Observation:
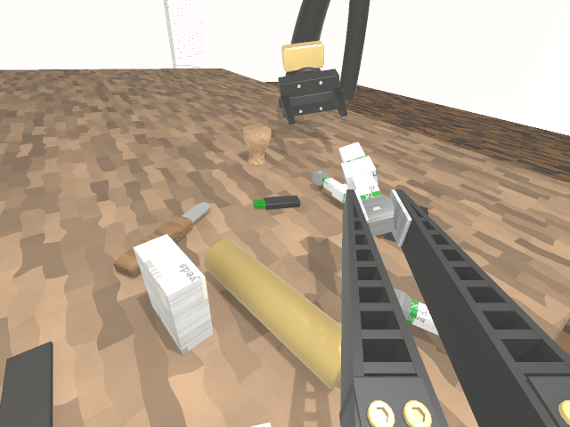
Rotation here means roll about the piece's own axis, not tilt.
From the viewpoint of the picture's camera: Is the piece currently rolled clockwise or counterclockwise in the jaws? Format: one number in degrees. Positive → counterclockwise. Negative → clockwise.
20
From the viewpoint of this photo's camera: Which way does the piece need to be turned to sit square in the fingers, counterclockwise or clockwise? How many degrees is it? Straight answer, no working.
clockwise, 20°
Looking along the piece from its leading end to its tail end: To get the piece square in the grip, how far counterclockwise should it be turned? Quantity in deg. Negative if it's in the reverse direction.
20
